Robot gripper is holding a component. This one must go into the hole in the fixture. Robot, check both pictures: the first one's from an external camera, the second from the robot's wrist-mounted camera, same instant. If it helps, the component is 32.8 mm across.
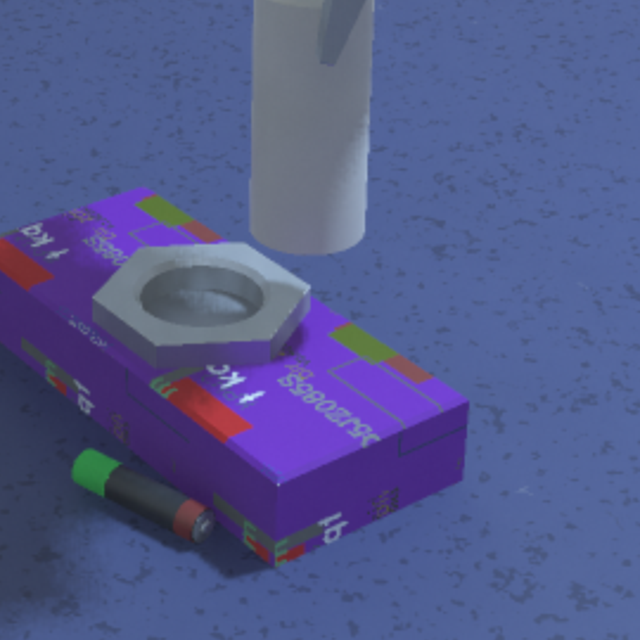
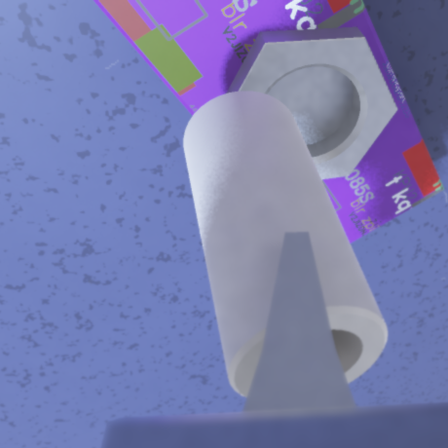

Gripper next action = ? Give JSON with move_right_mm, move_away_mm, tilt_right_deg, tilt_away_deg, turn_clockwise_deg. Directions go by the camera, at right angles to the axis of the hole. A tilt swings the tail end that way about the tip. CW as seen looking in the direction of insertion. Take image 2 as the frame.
{"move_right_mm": 23.3, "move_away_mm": 20.3, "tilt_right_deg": 1, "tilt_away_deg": -2, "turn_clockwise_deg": 0}

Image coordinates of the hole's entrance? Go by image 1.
(202, 290)

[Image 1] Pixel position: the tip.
(307, 228)

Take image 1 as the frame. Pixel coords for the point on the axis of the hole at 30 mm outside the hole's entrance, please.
(202, 201)

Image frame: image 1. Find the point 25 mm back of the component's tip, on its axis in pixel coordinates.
(309, 149)

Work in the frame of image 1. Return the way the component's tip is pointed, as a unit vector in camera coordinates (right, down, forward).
[0.00, 0.90, 0.43]

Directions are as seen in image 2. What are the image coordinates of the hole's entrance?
(312, 118)

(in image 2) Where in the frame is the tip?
(242, 141)

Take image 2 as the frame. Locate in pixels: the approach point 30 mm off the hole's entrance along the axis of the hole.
(338, 169)

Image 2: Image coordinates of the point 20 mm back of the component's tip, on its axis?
(256, 185)

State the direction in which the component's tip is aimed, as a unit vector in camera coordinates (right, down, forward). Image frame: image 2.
[-0.31, -0.70, 0.65]

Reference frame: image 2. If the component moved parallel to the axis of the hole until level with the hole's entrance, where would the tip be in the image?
(227, 96)

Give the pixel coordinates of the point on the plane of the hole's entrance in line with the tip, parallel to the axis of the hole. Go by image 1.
(304, 305)
